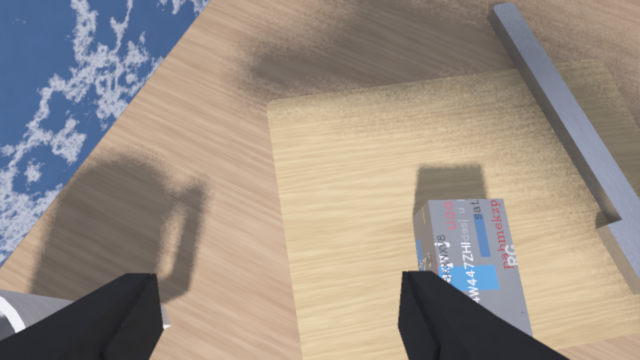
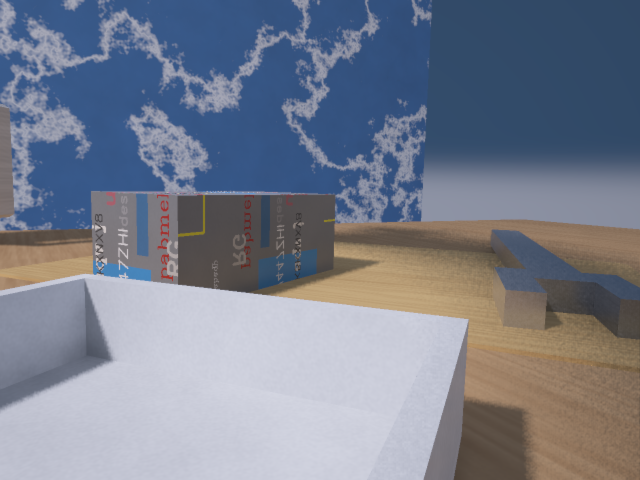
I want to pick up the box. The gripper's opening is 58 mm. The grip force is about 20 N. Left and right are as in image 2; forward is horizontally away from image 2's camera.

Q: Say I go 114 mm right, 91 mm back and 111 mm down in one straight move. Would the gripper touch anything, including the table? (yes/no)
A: no
